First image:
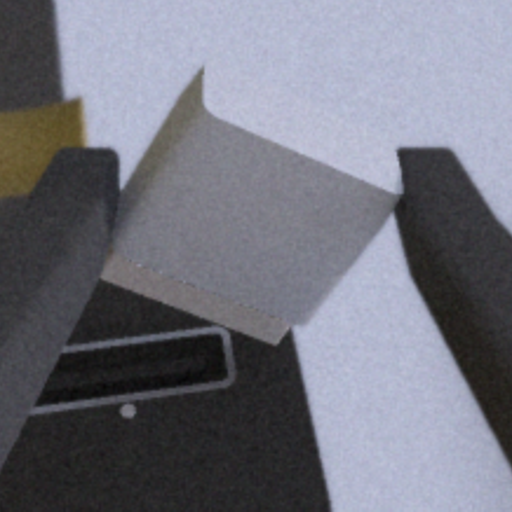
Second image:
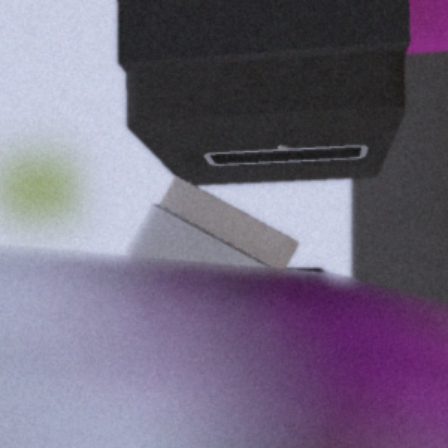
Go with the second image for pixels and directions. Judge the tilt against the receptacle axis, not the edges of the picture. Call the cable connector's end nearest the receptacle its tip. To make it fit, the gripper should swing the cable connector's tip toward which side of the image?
Left
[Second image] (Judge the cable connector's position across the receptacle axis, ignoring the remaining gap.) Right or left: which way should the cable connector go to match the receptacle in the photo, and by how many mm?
Right, 9.9 mm
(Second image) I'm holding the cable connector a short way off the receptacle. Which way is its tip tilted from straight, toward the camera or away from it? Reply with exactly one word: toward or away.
toward
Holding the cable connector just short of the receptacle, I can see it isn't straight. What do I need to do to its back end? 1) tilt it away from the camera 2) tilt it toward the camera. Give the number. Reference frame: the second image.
2
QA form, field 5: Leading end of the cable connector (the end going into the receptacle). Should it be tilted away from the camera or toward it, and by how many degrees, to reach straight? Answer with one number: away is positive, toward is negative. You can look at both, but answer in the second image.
3°
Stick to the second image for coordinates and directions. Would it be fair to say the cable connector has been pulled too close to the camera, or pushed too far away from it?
pushed
